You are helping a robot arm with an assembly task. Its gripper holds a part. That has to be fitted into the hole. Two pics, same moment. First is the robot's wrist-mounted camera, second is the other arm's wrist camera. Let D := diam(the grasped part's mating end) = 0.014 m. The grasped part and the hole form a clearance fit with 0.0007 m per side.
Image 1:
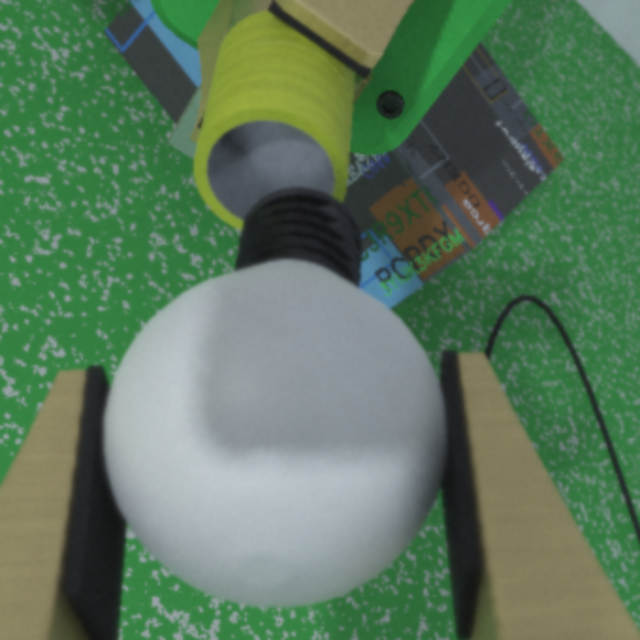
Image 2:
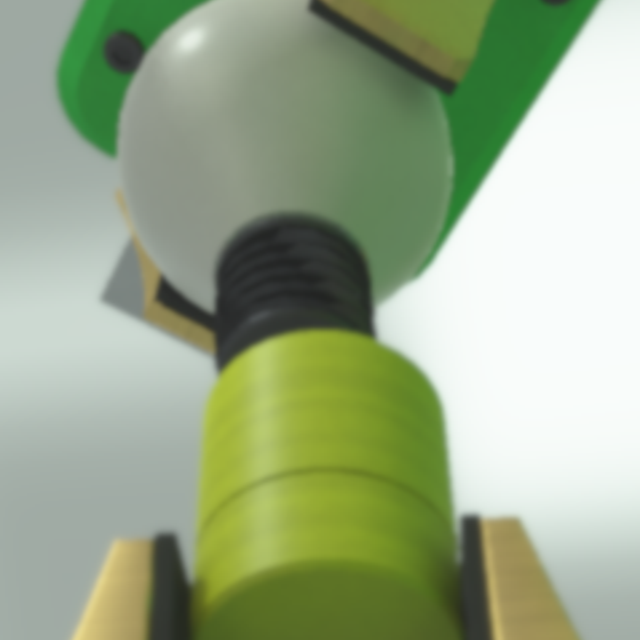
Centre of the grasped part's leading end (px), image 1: (302, 236)
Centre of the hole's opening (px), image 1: (270, 176)
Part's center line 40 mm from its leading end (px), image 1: (272, 498)
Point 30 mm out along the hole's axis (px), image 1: (245, 346)
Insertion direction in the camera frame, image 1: [-0.01, -0.75, 0.66]
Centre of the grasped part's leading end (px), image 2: (298, 379)
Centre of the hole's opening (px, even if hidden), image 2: (325, 430)
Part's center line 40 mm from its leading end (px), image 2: (284, 123)
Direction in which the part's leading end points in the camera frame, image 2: [0.12, 0.76, -0.64]
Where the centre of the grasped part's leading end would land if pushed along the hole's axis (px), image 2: (298, 470)
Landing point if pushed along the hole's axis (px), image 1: (309, 177)

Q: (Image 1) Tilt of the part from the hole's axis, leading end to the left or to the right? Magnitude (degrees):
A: Right, 0.3°

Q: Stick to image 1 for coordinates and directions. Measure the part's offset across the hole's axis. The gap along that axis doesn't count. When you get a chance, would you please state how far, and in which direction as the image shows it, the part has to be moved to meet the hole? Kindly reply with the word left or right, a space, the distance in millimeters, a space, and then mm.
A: left 4.6 mm

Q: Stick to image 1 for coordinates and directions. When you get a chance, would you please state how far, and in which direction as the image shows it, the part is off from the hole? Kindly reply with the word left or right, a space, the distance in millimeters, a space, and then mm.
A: right 4.6 mm

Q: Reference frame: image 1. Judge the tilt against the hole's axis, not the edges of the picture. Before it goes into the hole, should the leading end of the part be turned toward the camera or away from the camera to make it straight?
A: toward

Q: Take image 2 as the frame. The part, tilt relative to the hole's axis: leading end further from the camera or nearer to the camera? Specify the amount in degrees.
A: Further, 0.9°
